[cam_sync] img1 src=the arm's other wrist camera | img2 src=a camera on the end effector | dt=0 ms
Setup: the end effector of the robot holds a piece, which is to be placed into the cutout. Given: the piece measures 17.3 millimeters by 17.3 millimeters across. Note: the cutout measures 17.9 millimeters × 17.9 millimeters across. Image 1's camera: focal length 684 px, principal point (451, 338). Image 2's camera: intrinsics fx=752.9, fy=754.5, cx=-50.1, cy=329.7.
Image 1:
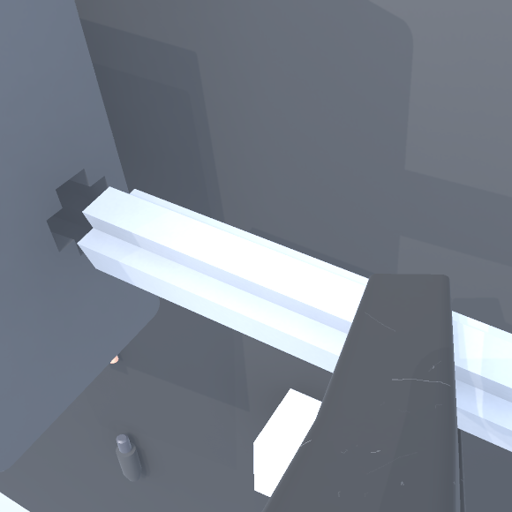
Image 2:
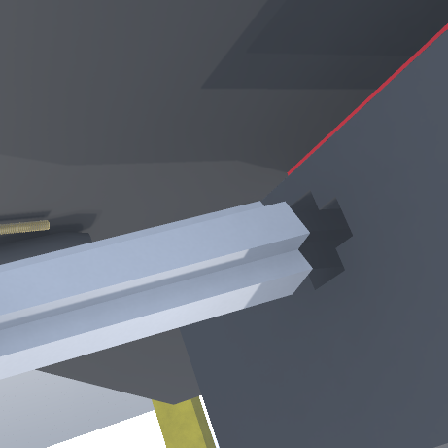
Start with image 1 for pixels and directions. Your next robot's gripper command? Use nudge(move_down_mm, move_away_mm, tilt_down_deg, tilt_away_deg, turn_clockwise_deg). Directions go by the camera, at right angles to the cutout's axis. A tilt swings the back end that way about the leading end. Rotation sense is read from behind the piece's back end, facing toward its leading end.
nudge(-0.8, 0.5, -3, 9, 11)
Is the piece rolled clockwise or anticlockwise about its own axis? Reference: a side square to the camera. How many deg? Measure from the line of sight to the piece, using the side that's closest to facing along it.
27.8° clockwise
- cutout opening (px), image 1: (82, 213)
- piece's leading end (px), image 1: (112, 227)
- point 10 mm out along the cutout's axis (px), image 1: (122, 226)
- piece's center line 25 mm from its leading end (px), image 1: (203, 264)
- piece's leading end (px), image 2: (279, 246)
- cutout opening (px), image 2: (312, 240)
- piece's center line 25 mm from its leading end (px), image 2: (168, 276)
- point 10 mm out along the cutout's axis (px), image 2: (270, 242)
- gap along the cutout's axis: 8.3 mm
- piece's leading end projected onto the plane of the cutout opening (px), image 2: (314, 243)
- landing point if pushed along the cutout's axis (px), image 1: (79, 216)
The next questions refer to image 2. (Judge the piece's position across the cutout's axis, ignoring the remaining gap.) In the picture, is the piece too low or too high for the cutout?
It's too low in the picture.
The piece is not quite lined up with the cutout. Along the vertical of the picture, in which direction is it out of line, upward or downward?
Downward
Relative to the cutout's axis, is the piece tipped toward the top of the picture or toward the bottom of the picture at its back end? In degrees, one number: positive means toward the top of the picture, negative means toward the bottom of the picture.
-9.2
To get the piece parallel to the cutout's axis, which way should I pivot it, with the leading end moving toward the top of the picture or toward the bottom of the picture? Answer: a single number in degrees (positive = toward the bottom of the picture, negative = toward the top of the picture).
9.2
